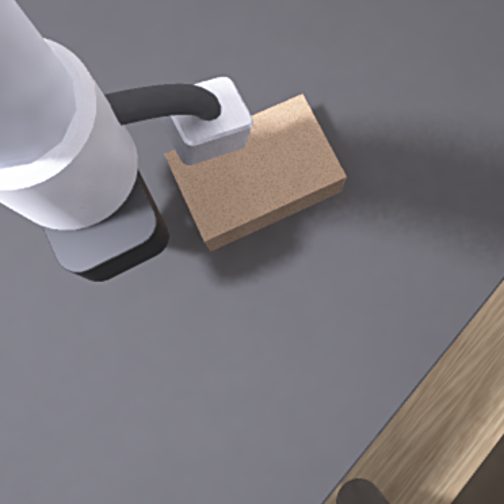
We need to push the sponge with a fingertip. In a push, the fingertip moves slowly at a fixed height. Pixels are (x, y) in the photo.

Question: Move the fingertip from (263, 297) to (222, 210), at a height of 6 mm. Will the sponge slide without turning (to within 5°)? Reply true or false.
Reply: false

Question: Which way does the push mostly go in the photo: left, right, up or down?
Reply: up
